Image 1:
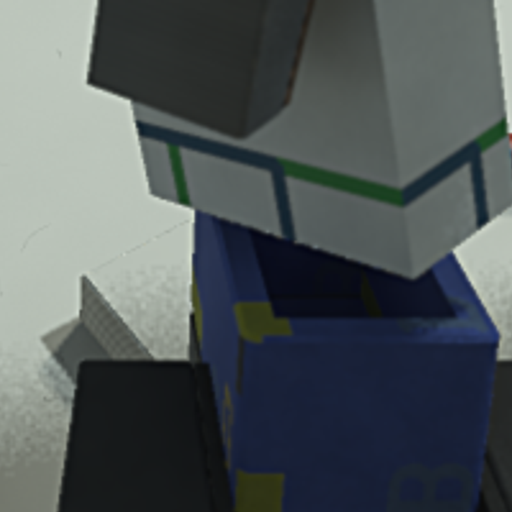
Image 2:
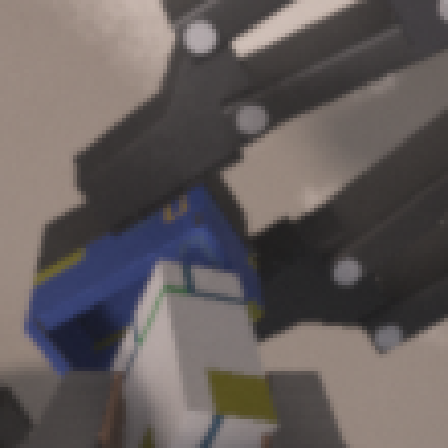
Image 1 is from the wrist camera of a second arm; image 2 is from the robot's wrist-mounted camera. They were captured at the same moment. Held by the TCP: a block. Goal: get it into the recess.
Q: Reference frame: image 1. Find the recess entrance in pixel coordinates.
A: (329, 228)

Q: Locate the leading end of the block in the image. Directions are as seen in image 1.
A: (322, 202)

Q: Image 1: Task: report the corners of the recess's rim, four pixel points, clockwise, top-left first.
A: (227, 157), (373, 157), (458, 318), (274, 318)

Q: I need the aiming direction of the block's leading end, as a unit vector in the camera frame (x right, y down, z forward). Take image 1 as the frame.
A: [0.21, 0.92, 0.34]

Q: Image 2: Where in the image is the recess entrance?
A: (144, 321)

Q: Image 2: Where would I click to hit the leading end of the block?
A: (167, 332)

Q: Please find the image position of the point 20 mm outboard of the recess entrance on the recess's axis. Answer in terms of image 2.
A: (143, 398)

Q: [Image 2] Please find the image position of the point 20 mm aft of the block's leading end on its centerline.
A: (186, 433)

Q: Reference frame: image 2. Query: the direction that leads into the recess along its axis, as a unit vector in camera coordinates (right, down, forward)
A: [-0.08, -0.43, 0.90]

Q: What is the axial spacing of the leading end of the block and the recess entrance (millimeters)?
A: 3.9 mm

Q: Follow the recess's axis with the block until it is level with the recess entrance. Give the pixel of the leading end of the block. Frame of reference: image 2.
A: (167, 318)

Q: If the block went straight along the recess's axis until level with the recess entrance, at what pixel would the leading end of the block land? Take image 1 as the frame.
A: (318, 247)

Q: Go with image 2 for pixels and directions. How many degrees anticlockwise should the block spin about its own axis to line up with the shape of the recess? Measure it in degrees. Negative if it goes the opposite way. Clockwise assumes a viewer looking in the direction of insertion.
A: -39.4

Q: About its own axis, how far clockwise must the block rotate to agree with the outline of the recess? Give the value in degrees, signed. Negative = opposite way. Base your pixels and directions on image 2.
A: 39.4

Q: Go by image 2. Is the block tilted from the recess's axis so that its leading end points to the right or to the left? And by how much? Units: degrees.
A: left, 6.1 deg

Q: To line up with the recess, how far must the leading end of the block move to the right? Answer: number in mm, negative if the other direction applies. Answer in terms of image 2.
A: -3.5

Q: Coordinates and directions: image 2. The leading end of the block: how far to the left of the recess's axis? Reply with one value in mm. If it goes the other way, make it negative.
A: -3.5

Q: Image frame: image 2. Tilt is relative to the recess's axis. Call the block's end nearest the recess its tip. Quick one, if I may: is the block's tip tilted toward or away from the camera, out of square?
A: Toward

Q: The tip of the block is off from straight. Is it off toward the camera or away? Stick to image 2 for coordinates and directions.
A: toward

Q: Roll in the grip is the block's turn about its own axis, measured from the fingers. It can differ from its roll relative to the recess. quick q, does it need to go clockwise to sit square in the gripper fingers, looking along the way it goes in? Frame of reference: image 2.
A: no

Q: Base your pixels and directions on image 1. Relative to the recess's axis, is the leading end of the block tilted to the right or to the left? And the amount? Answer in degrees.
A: right, 12.1 deg

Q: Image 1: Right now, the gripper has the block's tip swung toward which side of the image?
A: Right
